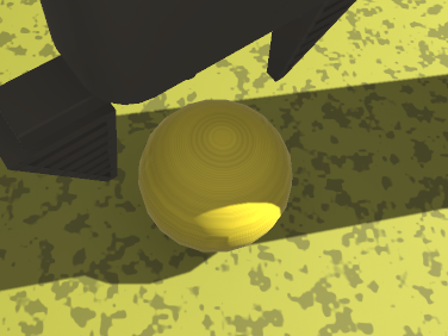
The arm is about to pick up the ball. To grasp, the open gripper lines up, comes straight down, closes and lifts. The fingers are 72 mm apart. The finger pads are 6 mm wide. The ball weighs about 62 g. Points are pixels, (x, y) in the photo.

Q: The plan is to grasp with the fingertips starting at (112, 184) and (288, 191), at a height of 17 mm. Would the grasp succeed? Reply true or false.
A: true
